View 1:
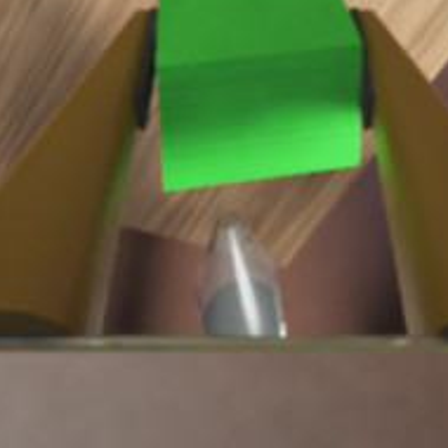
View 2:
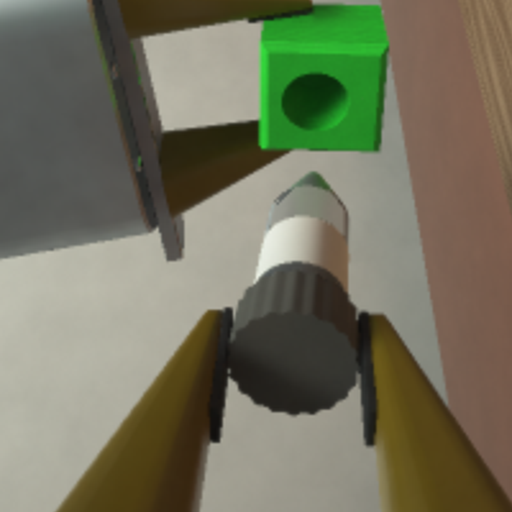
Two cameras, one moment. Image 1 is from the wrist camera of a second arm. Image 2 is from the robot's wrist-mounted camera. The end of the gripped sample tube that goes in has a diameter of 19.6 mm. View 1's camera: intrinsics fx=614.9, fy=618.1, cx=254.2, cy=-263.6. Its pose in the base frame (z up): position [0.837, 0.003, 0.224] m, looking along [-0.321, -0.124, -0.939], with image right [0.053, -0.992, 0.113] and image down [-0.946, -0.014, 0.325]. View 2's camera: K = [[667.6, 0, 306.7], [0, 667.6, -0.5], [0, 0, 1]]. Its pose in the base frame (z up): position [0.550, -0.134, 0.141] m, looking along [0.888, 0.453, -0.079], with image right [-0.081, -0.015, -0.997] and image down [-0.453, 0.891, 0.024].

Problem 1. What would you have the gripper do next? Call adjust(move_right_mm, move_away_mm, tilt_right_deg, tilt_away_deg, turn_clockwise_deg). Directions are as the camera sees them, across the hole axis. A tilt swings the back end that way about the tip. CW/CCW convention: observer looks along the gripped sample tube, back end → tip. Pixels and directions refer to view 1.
adjust(6.7, 0.9, -5, 4, 0)
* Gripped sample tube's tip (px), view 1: (226, 219)
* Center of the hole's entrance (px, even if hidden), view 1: (253, 116)
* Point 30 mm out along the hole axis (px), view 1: (255, 222)
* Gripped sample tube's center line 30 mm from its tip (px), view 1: (242, 323)
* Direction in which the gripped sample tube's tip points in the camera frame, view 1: [-0.12, -0.98, -0.18]
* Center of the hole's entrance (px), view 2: (315, 102)
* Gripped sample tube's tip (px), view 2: (313, 179)
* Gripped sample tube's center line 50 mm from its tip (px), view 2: (297, 324)
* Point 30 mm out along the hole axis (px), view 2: (315, 164)
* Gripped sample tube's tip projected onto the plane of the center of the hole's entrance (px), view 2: (313, 121)
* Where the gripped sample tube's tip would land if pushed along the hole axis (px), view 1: (223, 121)

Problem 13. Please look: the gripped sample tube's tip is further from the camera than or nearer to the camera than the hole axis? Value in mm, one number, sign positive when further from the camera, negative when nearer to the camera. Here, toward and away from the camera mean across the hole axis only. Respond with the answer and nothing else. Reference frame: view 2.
+6.7

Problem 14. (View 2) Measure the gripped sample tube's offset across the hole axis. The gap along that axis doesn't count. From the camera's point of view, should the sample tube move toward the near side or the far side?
Toward the near side.
